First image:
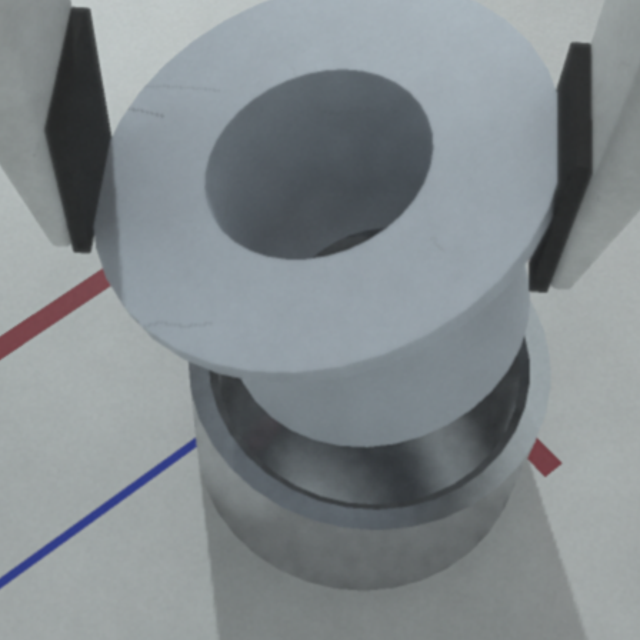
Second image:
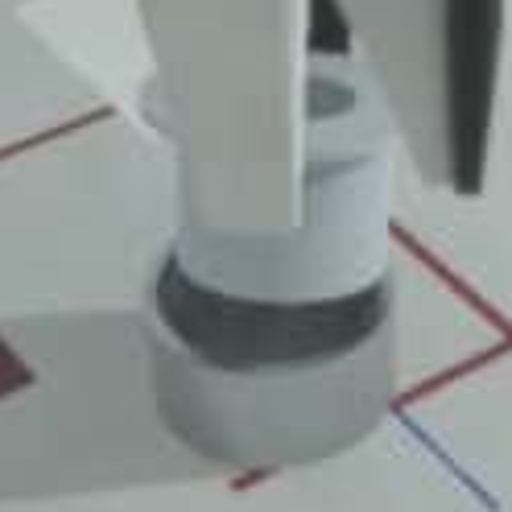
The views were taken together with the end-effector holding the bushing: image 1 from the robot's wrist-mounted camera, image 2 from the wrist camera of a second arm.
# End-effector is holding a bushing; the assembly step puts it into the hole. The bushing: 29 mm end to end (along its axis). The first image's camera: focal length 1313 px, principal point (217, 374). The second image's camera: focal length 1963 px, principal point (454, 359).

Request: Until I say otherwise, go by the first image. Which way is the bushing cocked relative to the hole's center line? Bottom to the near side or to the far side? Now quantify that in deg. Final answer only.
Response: 0°
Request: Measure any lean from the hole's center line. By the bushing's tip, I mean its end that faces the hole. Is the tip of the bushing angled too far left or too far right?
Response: Too far right
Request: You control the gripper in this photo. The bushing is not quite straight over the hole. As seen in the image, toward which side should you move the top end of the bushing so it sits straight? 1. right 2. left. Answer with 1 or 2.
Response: 1
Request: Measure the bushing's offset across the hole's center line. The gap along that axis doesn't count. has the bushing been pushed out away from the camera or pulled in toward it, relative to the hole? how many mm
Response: pushed out away from the camera, 3 mm
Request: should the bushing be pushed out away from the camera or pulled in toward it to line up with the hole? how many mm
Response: pulled in toward the camera, 3 mm
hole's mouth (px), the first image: (368, 359)
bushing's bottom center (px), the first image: (376, 310)
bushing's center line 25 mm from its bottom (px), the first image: (326, 186)
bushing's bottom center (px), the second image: (282, 257)
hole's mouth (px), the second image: (268, 286)
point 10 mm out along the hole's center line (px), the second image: (265, 242)
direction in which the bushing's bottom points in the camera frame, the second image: [-0.06, 0.89, 0.46]
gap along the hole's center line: 7 mm
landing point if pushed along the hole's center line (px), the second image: (284, 288)
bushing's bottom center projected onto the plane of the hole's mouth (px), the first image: (371, 339)
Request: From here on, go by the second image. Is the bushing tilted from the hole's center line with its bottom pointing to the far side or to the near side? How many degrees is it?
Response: near side, 16°
